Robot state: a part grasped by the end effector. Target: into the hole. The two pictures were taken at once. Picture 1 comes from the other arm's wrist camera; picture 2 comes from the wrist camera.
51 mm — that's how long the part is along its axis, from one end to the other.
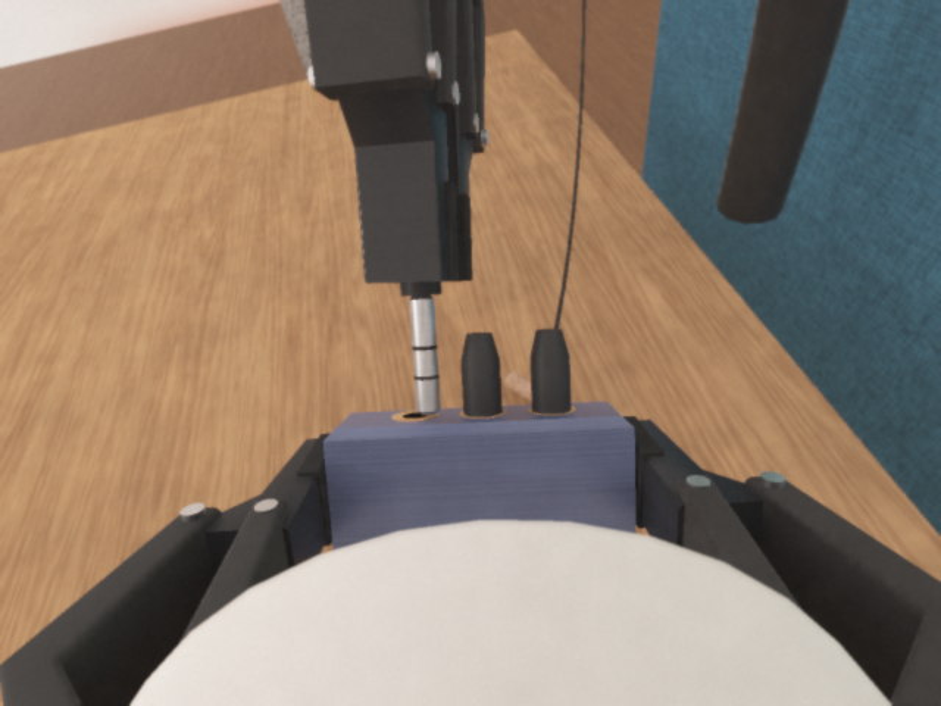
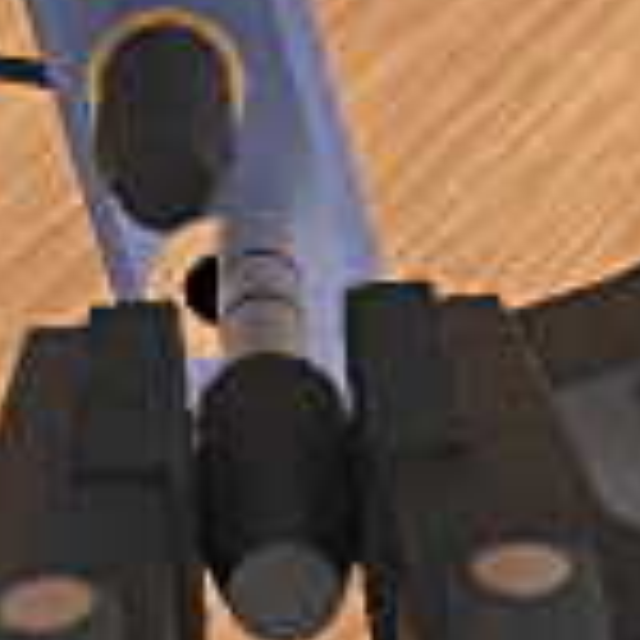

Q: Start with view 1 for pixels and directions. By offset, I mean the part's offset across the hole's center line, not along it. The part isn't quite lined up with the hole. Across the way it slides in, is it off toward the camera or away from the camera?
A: toward
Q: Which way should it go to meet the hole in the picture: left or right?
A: Left
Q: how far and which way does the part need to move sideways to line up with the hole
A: 3.6 mm left
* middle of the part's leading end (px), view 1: [429, 412]
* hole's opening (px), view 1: [415, 415]
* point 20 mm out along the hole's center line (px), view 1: [410, 340]
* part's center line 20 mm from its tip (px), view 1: [424, 335]
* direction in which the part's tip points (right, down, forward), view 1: [0.05, 0.99, 0.13]
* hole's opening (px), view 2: [224, 289]
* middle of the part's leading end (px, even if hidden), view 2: [255, 239]
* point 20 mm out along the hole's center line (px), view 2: [230, 407]
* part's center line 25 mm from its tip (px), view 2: [267, 387]
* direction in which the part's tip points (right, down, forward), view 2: [-0.01, -0.30, 0.95]
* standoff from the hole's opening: 1.5 mm
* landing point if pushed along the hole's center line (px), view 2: [255, 232]
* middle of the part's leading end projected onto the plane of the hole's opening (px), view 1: [429, 418]
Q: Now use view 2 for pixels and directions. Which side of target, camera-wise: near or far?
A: Near.
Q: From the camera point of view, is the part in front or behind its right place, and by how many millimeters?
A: In front, 4.8 mm
